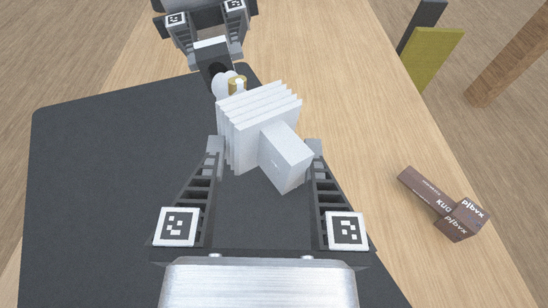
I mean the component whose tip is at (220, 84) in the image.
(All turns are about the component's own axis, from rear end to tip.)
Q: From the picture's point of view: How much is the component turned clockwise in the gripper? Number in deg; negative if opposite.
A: +5.2
